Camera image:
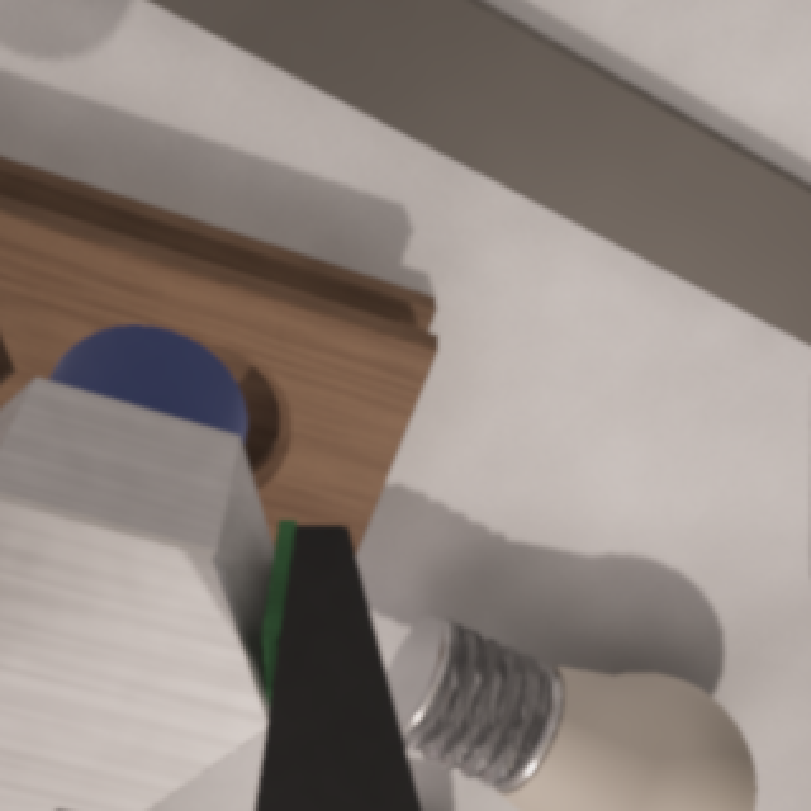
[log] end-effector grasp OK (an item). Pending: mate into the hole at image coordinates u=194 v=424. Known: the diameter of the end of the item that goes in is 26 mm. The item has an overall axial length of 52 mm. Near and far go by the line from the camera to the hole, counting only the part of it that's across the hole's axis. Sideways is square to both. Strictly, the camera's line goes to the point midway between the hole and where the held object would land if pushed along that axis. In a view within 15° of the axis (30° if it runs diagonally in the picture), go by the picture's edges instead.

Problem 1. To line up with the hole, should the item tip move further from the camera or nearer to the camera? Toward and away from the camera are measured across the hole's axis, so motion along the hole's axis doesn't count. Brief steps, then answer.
Tip at (146,416), hole at (194,424)
Gap along the axis ≈ 33.3 mm
Pushed straight in, it lands at (184,311)
Its miss has a component of 103.8 px nearer to the camera
Scale that way ≈ 5.64 px/mm
Offset = 103.8 / 5.64 = 18.4 mm
=> further
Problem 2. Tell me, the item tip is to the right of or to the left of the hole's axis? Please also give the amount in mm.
left, 6.7 mm
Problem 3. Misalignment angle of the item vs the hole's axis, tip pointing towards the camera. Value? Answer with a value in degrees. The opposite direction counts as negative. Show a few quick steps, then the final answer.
If it were straight, the item would be seen about 31° from end-on
It's seen about 30° from end-on
Its tail end leans 31 - 30 = 1° nearer to the camera, so its tip points further from the camera
=> -1
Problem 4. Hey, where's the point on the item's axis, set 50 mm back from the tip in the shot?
(64,663)
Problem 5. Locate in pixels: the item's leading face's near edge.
(172,330)
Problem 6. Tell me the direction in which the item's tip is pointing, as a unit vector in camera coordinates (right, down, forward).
[-0.01, -0.55, 0.84]
